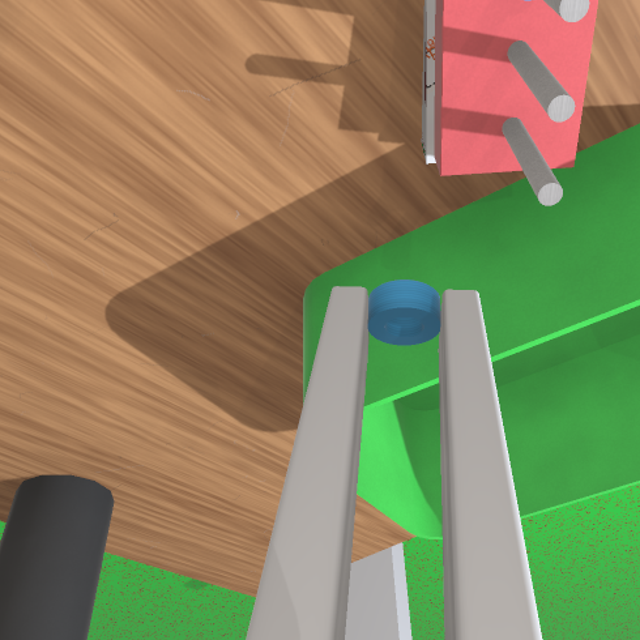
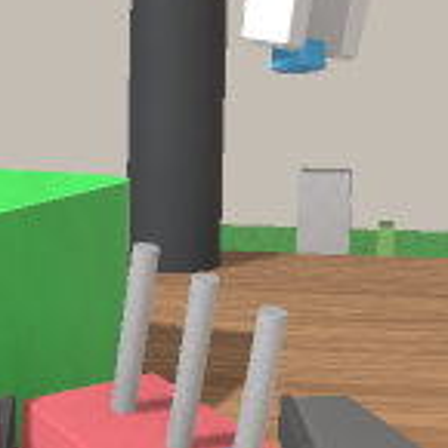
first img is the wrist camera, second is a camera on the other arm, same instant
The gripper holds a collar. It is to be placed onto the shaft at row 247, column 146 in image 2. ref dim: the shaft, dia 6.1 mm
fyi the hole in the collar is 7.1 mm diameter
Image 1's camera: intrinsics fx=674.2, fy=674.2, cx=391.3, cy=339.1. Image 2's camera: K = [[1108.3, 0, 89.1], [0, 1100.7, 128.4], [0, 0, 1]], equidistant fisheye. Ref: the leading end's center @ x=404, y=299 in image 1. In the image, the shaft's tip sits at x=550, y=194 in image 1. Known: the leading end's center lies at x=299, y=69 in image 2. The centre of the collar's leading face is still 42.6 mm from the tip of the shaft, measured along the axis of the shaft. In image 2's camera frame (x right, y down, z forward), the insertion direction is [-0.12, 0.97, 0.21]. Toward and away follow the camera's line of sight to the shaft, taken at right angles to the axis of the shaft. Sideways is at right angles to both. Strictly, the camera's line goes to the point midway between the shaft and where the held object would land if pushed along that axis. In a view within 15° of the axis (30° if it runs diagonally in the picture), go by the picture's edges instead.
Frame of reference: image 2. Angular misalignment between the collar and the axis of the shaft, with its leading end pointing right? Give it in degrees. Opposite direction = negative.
+10.7
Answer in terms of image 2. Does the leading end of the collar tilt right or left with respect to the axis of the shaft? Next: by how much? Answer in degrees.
Right, 10.7 deg
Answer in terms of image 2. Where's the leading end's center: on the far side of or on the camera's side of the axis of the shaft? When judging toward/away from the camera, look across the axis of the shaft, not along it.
Far side
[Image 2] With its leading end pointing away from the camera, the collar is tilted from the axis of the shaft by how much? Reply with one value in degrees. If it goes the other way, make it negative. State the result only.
-18.9
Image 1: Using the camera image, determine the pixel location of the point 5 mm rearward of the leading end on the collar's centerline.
x=404, y=322
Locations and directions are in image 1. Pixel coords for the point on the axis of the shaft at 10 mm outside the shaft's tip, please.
x=561, y=214
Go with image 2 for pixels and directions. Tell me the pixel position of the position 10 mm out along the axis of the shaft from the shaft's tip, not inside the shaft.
x=151, y=206
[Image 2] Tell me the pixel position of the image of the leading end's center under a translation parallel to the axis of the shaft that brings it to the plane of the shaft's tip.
x=273, y=234
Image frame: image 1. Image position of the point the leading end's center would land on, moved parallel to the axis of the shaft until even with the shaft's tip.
x=387, y=194
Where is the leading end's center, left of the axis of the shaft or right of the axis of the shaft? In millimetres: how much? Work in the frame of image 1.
Left, 35.9 mm
